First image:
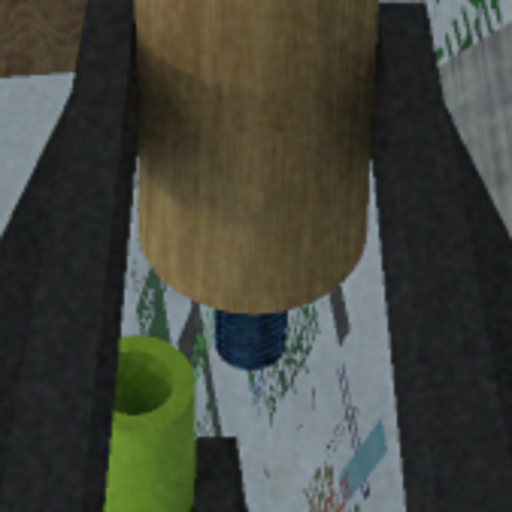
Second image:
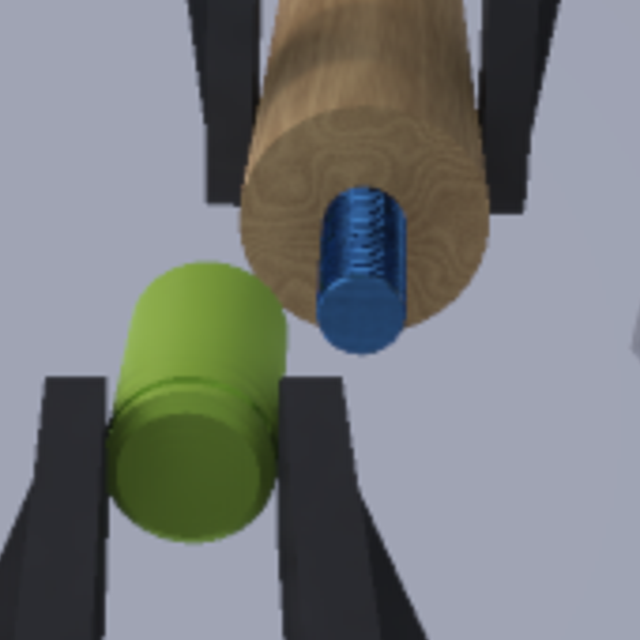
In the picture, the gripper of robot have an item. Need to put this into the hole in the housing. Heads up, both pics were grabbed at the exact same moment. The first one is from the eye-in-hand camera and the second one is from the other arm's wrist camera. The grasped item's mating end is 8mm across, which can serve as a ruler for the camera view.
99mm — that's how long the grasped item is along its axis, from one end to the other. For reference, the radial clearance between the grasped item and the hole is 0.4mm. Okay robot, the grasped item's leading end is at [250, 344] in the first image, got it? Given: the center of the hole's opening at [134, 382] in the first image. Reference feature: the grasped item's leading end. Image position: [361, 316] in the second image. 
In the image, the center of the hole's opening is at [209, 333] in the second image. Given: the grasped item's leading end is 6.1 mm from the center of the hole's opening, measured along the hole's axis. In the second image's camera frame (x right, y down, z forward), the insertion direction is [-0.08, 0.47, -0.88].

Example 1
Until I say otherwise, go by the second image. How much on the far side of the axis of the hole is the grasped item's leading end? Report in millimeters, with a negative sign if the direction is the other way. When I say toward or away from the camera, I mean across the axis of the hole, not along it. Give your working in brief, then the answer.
The second image: tip at [361, 316], hole at [209, 333]
The first image: tip at [250, 344], hole at [134, 382]
Let g be the gap along the axis, d the offset away from the second image's camera, and s the offset to the right in the second image
s ≈ 12.7 mm
In the second image it looks 3.4 mm out along the axis: 0.45 g - 0.89 d + 0.06 s = 3.4
In the first image it looks 3.5 mm out along the axis: 0.6 g + 0.8 d - 0.02 s = 3.5
Solving: g = 6.1 mm, d = 0.1 mm
Final answer: 0.1

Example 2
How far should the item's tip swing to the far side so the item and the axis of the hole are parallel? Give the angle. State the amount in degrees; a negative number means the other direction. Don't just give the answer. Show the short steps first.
Tip at [361, 316]
50 mm back along its center line: [367, 104]
If it were straight, that would be at [367, 104]
The difference has a component of 0.0 px to the near side
At about 9.09 px/mm, that's 0.0 / 9.09 = 0.0 mm
Its back end leans asin(0.0 / 50) = 0° that way
Final answer: 0

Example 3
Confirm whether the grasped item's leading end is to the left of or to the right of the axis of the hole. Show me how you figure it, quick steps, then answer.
Tip at [361, 316], hole at [209, 333]
Gap along the axis ≈ 6.1 mm
Pushed straight in, it lands at [360, 348]
Its miss has a component of 151.7 px right
Scale that way ≈ 11.9 px/mm
Offset = 151.7 / 11.9 = 12.7 mm
Final answer: Right

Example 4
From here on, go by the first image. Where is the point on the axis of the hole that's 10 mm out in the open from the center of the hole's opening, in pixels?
[131, 326]

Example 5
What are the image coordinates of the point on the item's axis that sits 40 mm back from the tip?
[255, 83]

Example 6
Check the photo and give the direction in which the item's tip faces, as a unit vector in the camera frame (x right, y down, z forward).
[0.02, 0.71, 0.70]

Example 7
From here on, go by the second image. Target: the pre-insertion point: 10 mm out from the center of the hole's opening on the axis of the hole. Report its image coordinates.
[216, 282]

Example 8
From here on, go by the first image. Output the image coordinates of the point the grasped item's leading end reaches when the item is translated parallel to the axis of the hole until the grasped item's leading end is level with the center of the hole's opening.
[249, 378]

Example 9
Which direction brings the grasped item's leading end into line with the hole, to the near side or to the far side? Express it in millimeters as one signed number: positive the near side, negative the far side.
0.5
